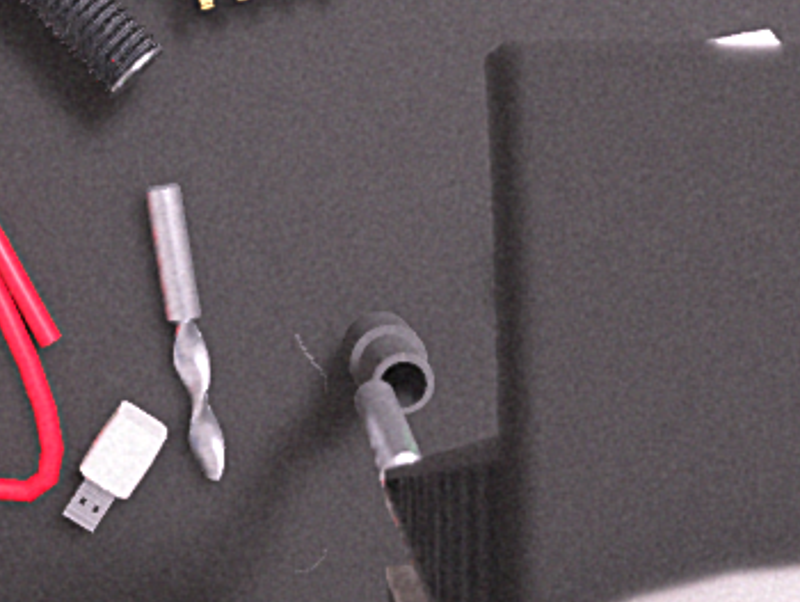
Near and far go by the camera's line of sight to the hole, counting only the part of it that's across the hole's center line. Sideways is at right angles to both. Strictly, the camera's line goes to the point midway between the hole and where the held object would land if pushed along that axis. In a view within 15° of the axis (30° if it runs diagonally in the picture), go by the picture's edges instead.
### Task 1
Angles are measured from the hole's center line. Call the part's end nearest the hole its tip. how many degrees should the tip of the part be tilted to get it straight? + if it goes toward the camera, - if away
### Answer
-11°
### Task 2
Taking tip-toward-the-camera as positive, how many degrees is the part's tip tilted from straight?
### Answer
11 degrees
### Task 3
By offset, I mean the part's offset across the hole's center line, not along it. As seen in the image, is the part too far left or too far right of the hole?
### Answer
Too far left
